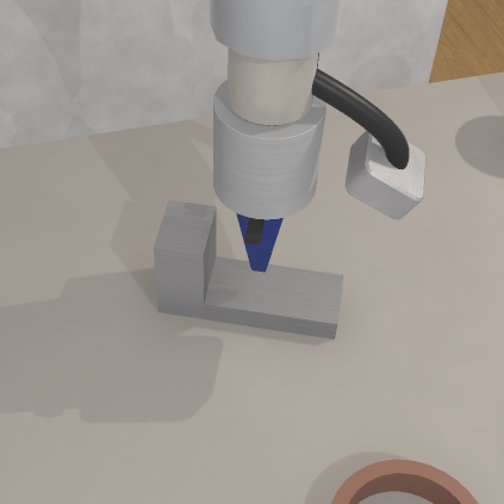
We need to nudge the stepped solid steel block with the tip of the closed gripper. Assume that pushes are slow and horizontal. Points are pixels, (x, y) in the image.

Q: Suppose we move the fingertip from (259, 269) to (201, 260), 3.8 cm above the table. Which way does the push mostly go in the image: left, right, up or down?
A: left

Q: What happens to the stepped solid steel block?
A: It slides along with almost no turn.
